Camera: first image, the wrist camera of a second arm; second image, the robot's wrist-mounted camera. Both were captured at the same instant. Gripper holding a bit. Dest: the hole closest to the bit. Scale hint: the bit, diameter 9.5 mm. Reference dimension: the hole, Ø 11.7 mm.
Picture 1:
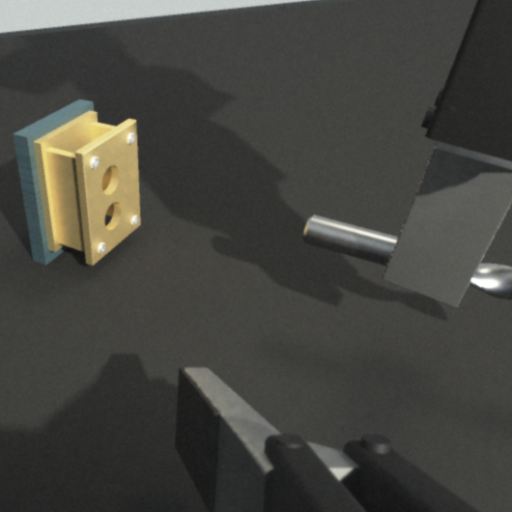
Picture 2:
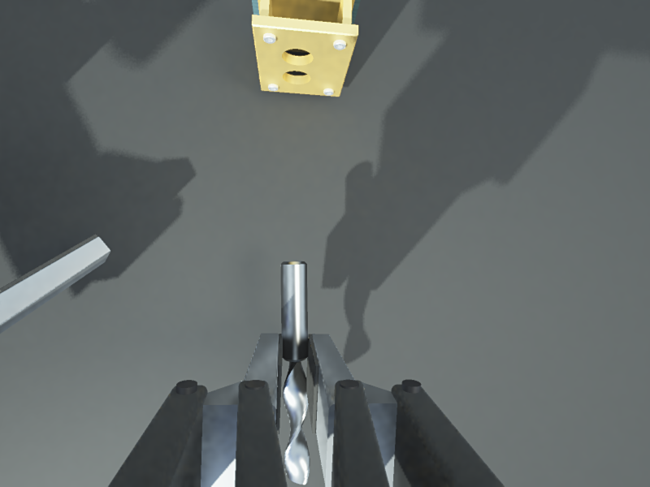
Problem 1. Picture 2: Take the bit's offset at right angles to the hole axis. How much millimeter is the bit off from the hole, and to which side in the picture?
1 mm to the right

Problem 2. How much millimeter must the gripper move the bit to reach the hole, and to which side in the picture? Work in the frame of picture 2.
1 mm to the left

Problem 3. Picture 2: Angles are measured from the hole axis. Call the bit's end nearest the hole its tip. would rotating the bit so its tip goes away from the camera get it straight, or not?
yes

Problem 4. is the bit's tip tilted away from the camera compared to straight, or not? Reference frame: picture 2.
no

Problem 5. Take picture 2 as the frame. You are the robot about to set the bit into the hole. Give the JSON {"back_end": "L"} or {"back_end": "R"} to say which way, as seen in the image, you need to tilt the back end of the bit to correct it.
{"back_end": "L"}
